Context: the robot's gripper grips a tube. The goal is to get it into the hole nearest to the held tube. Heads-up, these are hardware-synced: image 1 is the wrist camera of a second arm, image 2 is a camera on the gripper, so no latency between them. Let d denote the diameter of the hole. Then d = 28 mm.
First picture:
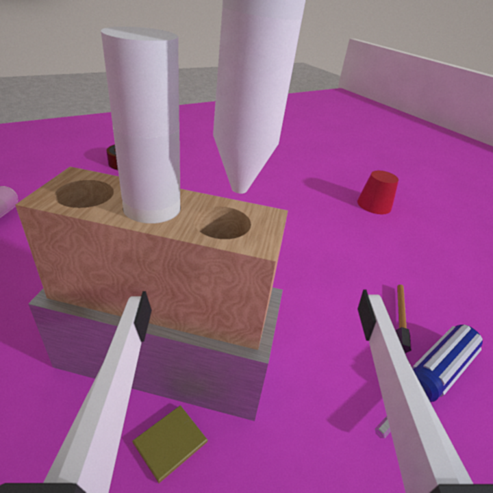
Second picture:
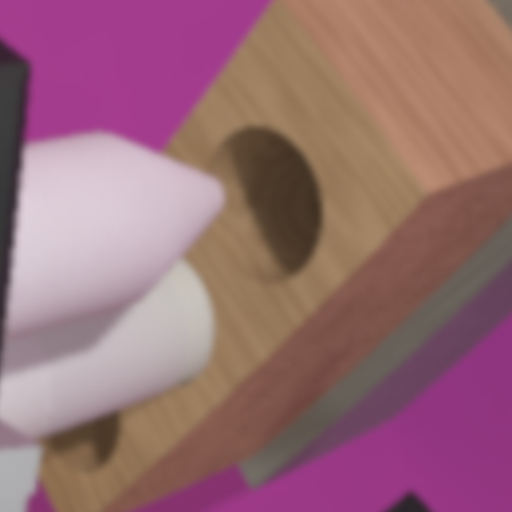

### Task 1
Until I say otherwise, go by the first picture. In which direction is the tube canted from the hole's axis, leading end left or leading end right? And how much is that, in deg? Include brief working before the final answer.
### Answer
Leading end at (239, 189)
50 mm back along its center line: (254, 71)
If it were straight, that would be at (251, 71)
The difference has a component of 3.2 px right
At about 2.69 px/mm, that's 3.2 / 2.69 = 1.2 mm
Its back end leans asin(1.2 / 50) = 1° that way, so its leading end points left
=> Left, 1 deg
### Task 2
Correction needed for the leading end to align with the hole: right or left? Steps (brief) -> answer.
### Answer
Leading end at (239, 189), hole at (222, 221)
Gap along the axis ≈ 18.6 mm
Pushed straight in, it lands at (235, 223)
Its miss has a component of 13.4 px right
Scale that way ≈ 2.06 px/mm
Offset = 13.4 / 2.06 = 6.5 mm
=> Left
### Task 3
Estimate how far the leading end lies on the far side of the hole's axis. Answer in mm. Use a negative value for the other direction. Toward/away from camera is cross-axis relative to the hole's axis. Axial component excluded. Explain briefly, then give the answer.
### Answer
The first picture: leading end at (239, 189), hole at (222, 221)
The second picture: leading end at (208, 196), hole at (261, 204)
Let g be the gap along the axis, d the offset away from the first picture's camera, and s the offset to the right in the first picture
s ≈ 6.5 mm
In the first picture it looks 15.3 mm out along the axis: 0.83 g + 0.56 d - 0.01 s = 15.3
In the second picture it looks -3.9 mm across the axis (down is positive): -0.8 d - 0.6 s = -3.9
Solving: g = 18.5 mm, d = 0.0 mm
=> 0.0
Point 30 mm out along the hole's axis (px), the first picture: (226, 165)
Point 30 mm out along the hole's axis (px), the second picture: (147, 238)
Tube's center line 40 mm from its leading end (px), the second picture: (30, 238)
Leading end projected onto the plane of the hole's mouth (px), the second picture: (277, 176)
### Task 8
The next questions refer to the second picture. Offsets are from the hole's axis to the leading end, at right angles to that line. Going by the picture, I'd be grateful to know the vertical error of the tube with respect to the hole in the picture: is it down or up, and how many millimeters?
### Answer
Up, 3.9 mm
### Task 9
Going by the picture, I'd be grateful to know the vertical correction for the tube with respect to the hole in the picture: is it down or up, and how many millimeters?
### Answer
Down, 3.9 mm
